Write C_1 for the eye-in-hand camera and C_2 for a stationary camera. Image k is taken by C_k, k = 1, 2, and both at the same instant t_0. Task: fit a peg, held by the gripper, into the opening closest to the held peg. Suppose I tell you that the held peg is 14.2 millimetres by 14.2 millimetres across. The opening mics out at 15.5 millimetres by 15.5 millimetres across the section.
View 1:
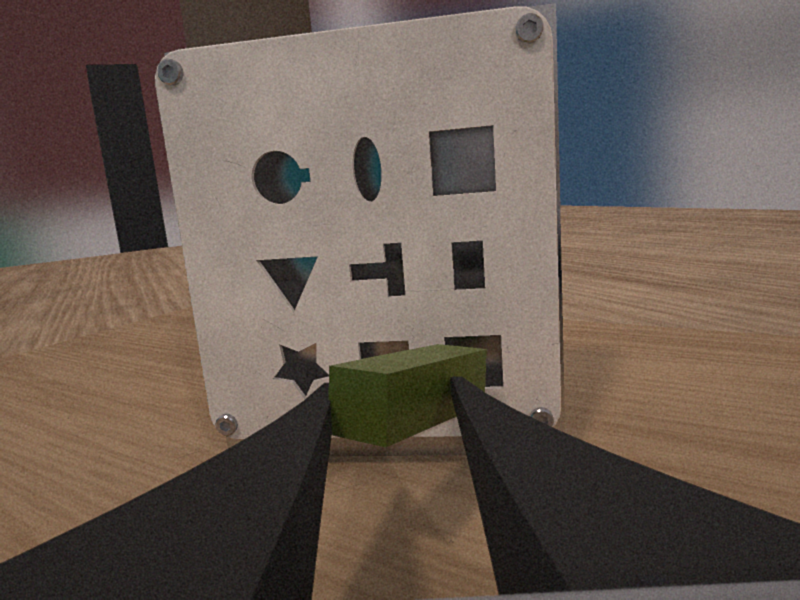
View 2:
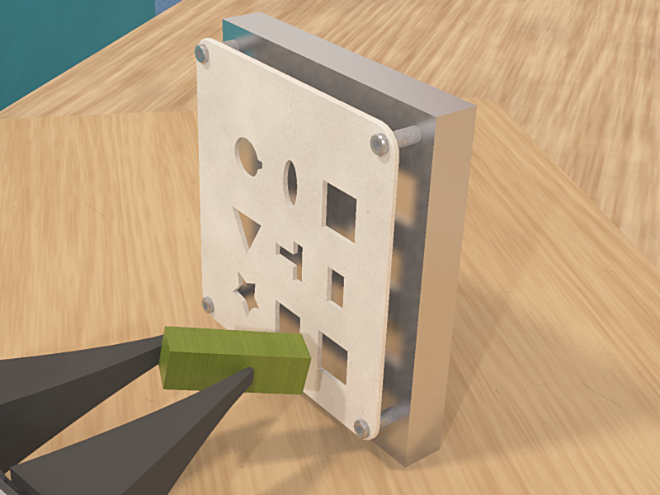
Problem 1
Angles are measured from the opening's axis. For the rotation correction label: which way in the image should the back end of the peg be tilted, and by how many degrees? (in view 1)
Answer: Right, 25°
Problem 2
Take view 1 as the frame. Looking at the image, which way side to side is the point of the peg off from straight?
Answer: Right
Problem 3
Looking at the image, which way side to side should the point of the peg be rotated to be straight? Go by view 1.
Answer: Left
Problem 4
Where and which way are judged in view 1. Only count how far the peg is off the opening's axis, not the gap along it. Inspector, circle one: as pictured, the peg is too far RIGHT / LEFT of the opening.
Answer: Left
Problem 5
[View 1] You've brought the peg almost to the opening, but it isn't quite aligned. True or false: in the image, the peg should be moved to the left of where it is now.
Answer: False
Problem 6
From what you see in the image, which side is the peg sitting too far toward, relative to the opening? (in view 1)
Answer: The left
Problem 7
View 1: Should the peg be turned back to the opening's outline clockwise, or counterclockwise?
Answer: counterclockwise
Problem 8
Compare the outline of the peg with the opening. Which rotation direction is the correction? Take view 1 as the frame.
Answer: Counterclockwise
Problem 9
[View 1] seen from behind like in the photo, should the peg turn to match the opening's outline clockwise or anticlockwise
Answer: anticlockwise
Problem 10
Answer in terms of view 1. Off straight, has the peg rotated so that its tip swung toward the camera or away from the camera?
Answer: Away from the camera
